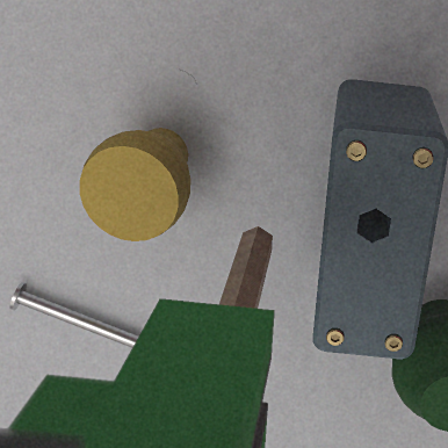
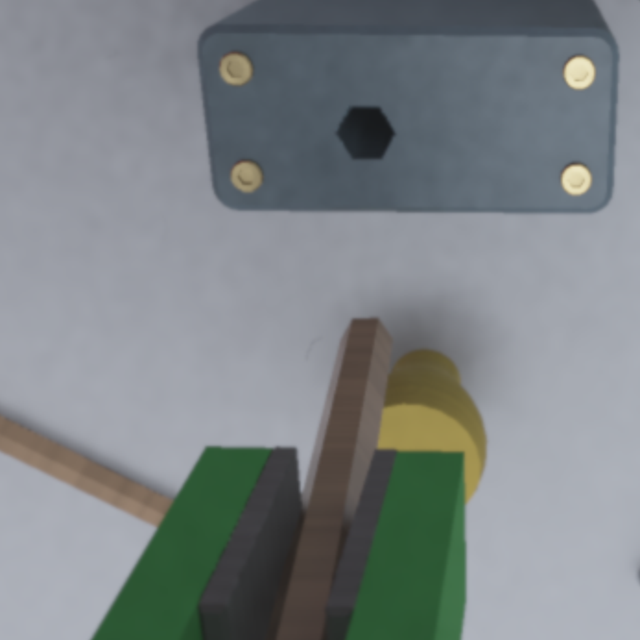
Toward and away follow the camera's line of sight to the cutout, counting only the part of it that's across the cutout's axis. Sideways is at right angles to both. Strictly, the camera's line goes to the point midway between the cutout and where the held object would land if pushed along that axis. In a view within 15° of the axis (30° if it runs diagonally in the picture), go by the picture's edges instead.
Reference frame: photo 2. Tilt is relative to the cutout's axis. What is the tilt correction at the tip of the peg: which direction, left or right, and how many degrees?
Right, 2.2°

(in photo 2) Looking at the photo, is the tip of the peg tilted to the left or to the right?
To the left.

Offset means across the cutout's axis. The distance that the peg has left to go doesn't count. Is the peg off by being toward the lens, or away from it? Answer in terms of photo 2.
Away from the lens, 22.4 mm.

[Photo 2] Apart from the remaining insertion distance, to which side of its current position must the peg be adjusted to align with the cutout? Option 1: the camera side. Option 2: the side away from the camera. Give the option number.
1

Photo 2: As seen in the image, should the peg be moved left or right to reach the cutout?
Left
